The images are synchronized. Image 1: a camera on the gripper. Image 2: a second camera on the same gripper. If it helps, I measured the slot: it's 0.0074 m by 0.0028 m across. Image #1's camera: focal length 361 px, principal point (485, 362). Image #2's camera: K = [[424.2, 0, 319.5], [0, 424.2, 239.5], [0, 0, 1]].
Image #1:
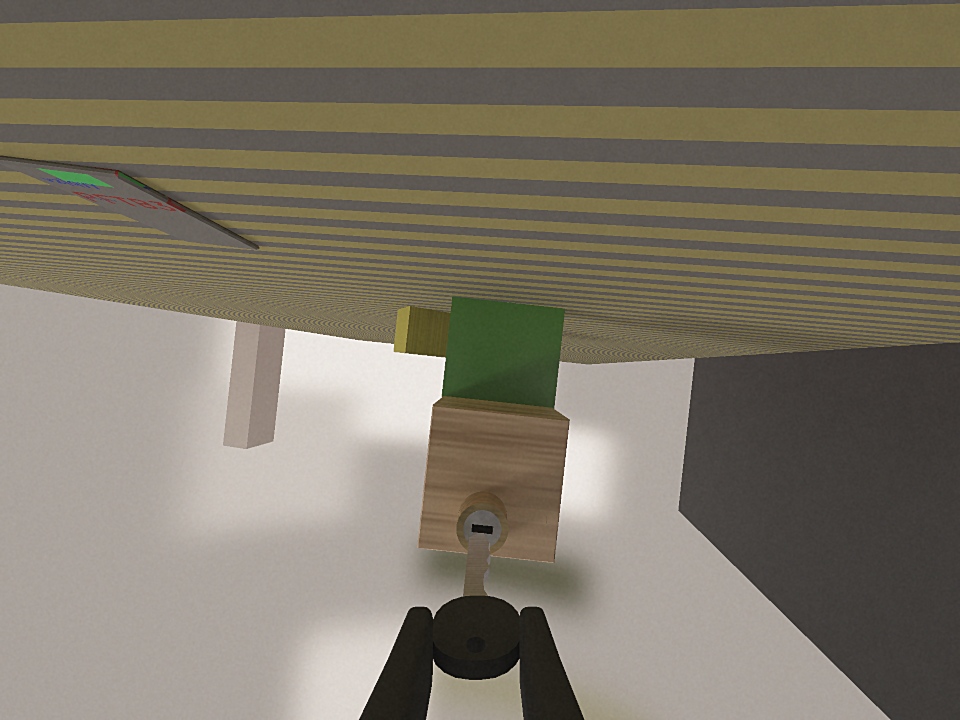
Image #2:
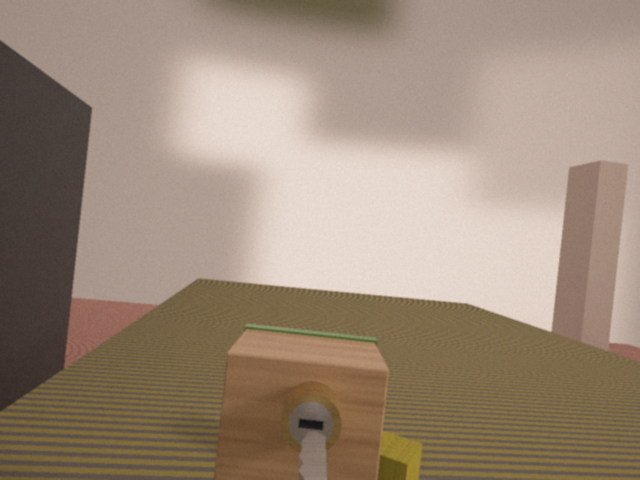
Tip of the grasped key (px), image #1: (480, 536)
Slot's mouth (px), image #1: (482, 529)
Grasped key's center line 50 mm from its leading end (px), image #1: (475, 662)
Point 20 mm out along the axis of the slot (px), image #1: (481, 561)
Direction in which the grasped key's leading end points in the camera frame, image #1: [0.00, 0.01, 1.00]
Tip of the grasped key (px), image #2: (312, 435)
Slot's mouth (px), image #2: (310, 424)
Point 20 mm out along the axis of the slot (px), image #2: (309, 459)
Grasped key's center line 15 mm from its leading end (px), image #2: (311, 464)
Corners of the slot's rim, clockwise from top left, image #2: (298, 418), (323, 421), (322, 430), (297, 427)
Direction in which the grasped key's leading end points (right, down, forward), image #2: [0.00, -0.01, 1.00]
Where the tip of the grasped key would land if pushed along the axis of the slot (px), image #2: (312, 425)
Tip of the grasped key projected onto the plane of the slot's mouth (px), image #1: (480, 527)
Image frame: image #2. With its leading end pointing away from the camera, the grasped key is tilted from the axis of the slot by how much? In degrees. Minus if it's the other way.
0
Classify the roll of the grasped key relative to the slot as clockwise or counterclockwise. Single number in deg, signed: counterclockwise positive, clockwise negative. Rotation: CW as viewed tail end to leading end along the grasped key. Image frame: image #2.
+6
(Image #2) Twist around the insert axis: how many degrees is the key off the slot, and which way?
6°, counterclockwise
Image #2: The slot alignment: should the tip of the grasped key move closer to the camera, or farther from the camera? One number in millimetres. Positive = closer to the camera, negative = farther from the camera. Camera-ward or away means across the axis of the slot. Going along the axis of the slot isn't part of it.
+0.4
